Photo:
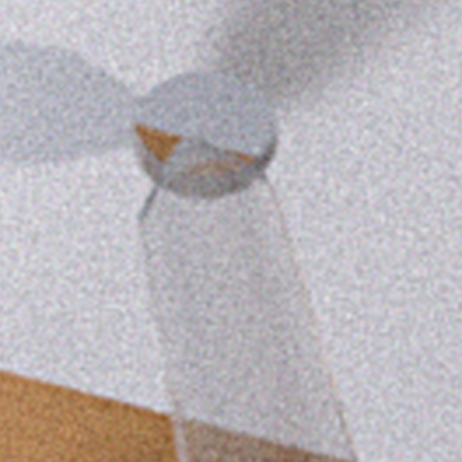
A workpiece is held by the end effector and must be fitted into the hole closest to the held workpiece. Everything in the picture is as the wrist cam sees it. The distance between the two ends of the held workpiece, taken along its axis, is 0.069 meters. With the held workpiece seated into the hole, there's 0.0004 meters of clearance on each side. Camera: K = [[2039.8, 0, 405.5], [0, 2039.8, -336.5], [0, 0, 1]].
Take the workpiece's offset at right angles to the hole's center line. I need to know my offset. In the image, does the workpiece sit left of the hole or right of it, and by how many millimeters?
Left of it, 0.6 mm
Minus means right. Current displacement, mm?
0.6 mm
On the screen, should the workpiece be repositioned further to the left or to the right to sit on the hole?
It should be repositioned further to the right.
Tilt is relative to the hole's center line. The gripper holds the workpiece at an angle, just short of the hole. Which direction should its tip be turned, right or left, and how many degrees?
Right, 10.8 degrees
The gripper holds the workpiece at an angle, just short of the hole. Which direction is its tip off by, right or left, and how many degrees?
Left, 10.8 degrees
